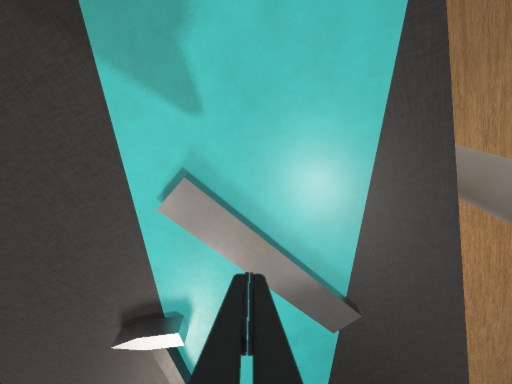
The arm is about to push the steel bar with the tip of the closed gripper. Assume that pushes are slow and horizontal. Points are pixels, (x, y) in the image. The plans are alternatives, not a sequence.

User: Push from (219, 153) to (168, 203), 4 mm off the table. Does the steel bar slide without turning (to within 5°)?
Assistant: No.

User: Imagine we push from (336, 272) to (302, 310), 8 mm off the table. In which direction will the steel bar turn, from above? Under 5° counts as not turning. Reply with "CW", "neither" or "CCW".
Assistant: CW

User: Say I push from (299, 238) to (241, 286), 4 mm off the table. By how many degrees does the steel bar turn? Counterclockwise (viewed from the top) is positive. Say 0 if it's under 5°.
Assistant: 29

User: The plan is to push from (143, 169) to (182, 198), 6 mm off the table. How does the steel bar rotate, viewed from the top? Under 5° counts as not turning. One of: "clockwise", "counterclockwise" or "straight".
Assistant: straight

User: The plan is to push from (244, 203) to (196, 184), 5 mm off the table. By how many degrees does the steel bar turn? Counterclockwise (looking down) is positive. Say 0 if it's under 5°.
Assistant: 0

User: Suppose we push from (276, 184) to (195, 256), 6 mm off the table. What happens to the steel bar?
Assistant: It slides, and turns counterclockwise by about 30° (seen from above).

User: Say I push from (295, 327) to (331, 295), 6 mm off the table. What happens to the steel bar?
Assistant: It slides, and turns counterclockwise by about 15° (seen from above).

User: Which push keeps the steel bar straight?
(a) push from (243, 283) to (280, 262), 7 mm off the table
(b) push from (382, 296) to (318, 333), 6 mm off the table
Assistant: (a)

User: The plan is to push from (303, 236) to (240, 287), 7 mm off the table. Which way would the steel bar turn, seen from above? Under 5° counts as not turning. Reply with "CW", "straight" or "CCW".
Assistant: CCW

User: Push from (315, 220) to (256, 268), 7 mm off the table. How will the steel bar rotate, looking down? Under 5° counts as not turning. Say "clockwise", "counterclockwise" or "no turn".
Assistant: counterclockwise
